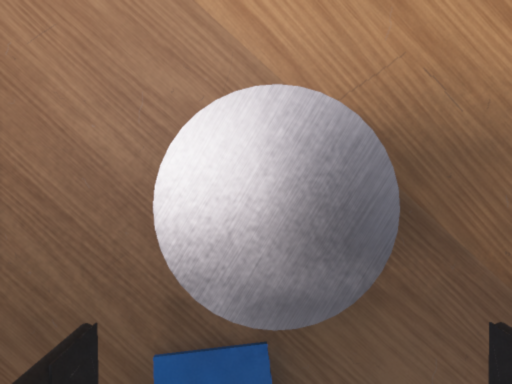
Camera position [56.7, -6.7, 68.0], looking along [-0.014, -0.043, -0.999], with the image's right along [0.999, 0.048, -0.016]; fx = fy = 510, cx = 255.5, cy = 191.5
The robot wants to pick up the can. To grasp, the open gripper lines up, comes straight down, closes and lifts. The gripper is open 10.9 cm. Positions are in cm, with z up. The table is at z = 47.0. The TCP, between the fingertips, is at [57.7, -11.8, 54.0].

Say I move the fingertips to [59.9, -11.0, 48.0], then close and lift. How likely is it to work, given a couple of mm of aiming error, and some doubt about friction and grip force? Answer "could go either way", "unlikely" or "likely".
unlikely

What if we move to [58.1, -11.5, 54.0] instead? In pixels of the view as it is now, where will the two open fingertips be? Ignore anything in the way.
[112, 345] and [503, 344]
